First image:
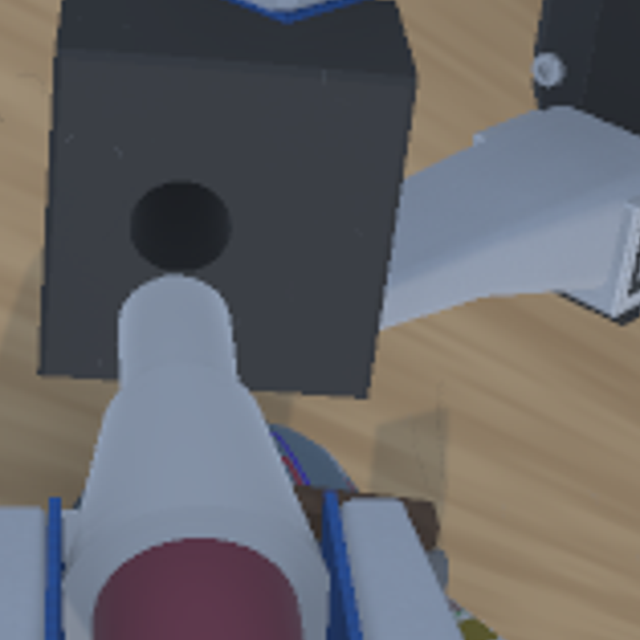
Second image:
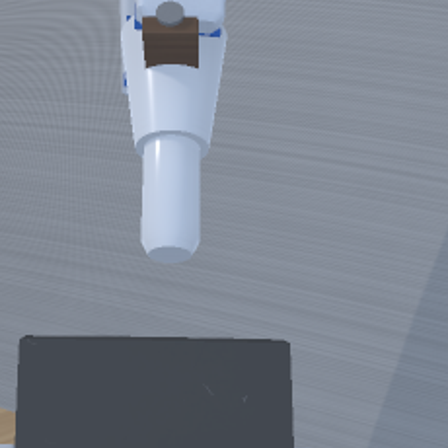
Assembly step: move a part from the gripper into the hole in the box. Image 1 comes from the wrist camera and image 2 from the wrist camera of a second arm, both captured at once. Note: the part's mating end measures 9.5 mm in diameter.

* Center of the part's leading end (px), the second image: (169, 254)
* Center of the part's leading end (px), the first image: (173, 311)
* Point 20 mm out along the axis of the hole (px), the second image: (153, 260)
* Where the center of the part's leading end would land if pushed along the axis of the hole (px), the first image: (174, 201)
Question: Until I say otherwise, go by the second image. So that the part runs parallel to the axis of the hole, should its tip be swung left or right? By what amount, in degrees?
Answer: Right, 1 degree
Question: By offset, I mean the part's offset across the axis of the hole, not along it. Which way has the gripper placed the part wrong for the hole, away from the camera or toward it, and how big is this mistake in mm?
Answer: Away from the camera, 1.0 mm.
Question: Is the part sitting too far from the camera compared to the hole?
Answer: Yes
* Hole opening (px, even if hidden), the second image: (153, 379)
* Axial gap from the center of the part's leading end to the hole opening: 21.5 mm
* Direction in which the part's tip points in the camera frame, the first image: [-0.03, -0.60, 0.80]
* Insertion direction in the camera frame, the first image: [0.01, -0.61, 0.79]
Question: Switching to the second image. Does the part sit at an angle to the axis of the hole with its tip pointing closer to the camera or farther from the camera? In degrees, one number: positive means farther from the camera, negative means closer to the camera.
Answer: 2
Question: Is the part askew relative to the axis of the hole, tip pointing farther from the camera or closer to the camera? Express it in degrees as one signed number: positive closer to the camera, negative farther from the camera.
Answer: -2
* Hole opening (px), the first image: (180, 227)
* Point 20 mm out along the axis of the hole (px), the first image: (180, 330)
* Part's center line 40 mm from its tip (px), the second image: (173, 52)
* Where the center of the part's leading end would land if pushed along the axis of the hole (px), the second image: (170, 381)
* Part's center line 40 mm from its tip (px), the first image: (194, 591)
